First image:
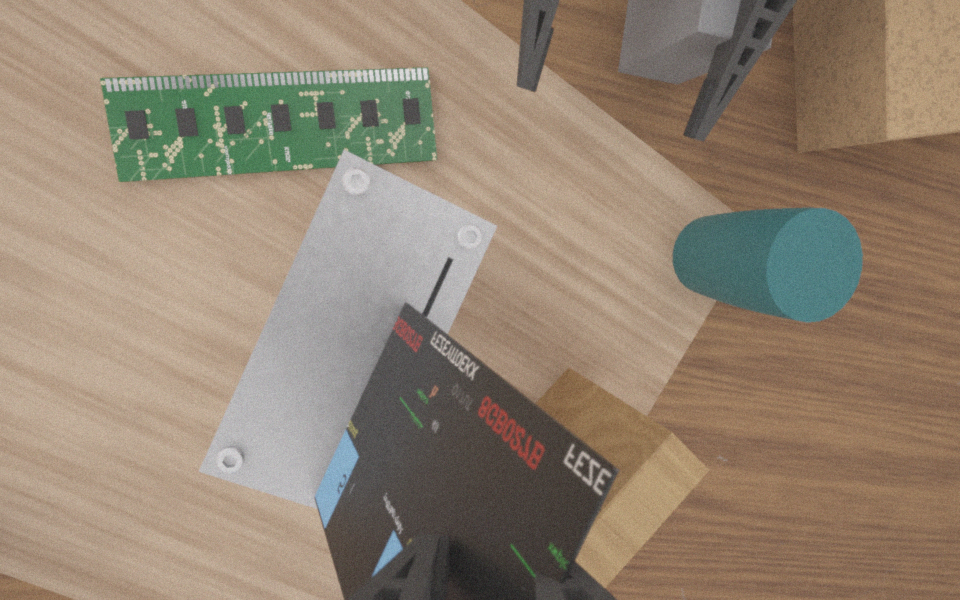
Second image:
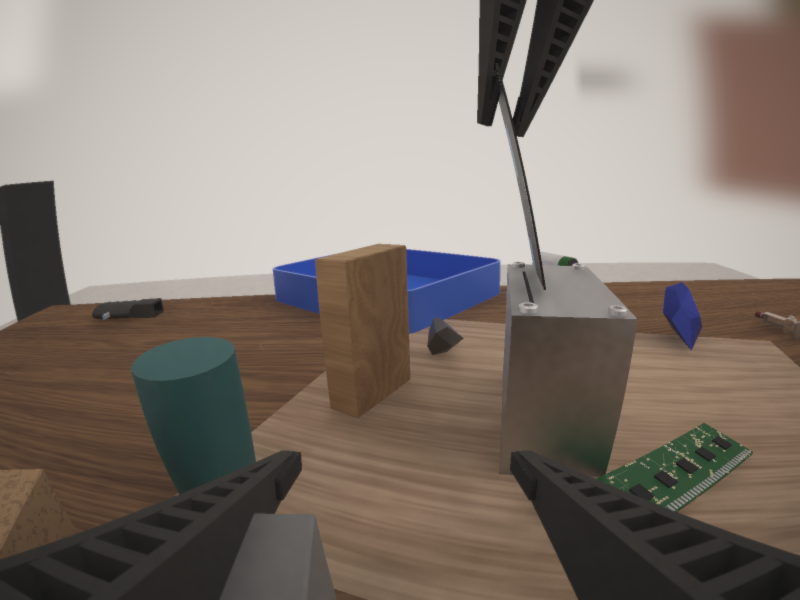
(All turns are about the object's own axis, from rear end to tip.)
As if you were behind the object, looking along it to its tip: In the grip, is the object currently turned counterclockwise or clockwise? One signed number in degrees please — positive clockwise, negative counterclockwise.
+28

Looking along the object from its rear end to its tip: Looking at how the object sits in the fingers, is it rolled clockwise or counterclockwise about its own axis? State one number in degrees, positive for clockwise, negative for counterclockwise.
+28

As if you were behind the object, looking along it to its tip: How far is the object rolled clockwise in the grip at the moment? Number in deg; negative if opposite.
+28
